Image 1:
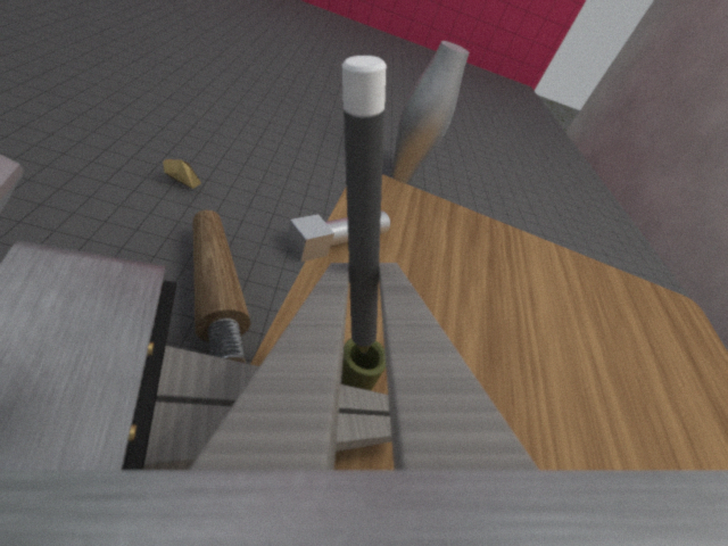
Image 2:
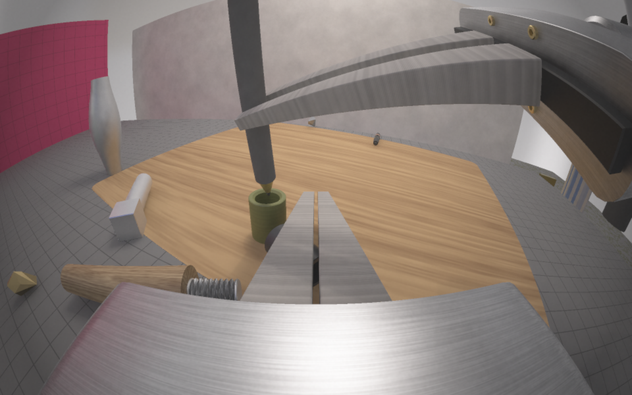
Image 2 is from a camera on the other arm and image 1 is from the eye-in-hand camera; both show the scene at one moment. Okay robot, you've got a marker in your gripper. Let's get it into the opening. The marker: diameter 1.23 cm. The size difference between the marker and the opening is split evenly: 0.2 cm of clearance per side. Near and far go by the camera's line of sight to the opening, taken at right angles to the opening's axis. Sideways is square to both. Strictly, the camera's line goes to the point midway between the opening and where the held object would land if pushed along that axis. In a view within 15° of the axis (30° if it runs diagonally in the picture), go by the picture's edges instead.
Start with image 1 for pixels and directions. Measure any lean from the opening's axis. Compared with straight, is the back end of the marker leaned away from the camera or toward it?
Toward the camera
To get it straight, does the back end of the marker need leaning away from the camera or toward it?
Away from the camera
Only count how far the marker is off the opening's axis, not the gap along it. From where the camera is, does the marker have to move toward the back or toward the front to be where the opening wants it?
back
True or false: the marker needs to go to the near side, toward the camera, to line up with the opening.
False
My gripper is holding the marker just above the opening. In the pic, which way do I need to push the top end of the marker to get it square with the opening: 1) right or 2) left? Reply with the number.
1
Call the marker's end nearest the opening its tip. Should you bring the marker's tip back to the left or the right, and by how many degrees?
The left, 15.9°
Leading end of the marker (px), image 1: (363, 354)
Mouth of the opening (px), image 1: (365, 354)
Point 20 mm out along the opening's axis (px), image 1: (378, 330)
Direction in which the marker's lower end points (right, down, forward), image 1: [0.00, 0.73, 0.69]
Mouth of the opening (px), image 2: (267, 196)
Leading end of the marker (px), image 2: (268, 195)
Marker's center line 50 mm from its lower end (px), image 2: (256, 124)
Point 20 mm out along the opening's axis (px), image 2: (266, 167)
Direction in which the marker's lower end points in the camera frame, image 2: [-0.01, 0.69, 0.72]
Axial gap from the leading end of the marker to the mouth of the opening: 2 mm
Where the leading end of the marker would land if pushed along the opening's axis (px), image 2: (268, 197)
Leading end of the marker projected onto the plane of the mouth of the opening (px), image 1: (362, 356)
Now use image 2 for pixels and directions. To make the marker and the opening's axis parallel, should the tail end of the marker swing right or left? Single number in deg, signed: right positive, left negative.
6.1
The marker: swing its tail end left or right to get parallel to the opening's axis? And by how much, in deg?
Right, 6.1°
